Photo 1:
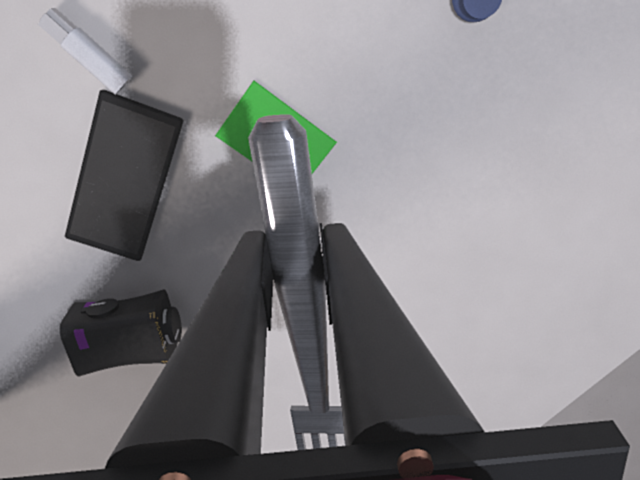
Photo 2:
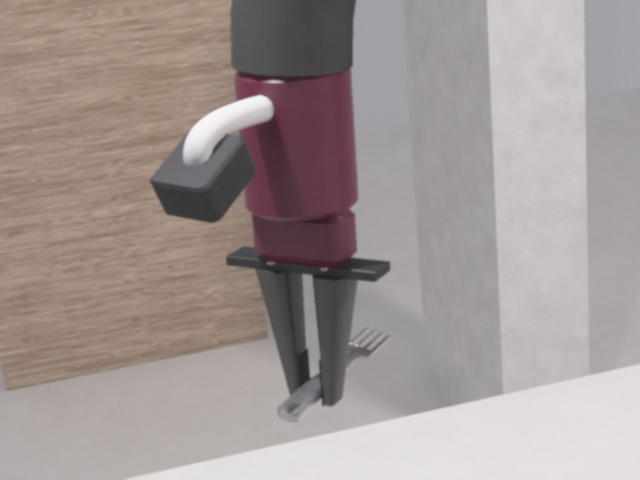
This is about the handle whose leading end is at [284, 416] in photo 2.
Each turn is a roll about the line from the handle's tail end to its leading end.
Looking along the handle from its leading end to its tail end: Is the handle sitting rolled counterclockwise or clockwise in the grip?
clockwise
